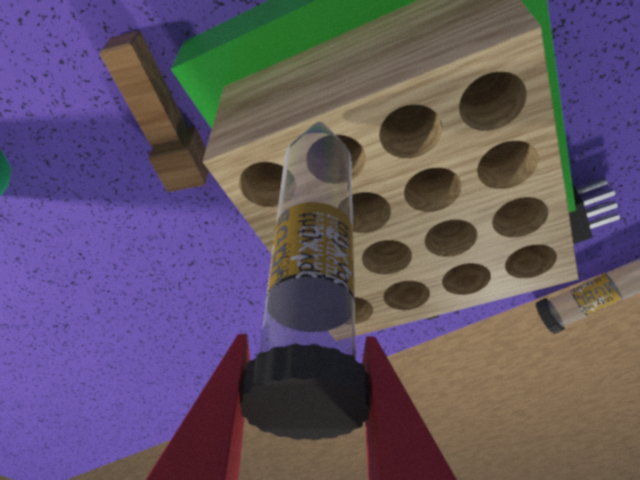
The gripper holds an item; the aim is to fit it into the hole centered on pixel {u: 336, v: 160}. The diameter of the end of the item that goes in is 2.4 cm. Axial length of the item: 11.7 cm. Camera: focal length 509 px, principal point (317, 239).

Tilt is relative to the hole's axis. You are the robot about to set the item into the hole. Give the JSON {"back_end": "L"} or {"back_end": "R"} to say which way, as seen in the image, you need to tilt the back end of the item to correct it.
{"back_end": "R"}
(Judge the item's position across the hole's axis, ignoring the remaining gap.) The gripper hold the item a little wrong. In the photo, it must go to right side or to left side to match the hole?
Right side
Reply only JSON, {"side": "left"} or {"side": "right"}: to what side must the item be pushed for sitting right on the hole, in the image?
{"side": "right"}
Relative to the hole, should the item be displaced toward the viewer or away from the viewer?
Away from the viewer
